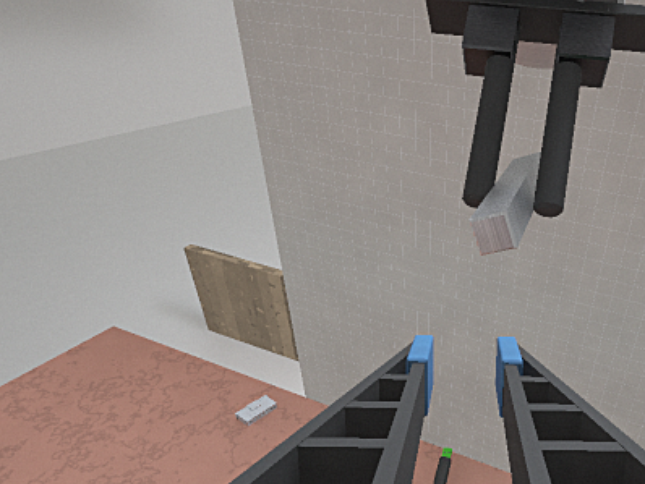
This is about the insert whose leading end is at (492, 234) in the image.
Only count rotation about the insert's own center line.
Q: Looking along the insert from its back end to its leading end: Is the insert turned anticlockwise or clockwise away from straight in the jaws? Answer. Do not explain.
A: Clockwise
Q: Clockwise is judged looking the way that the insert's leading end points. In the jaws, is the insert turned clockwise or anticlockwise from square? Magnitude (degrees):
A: 22.7° clockwise
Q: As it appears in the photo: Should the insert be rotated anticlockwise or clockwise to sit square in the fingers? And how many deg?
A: 22.7° clockwise
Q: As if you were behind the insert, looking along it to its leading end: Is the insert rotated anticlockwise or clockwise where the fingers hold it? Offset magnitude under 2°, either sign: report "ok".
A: Clockwise
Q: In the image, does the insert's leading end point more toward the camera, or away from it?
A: Toward
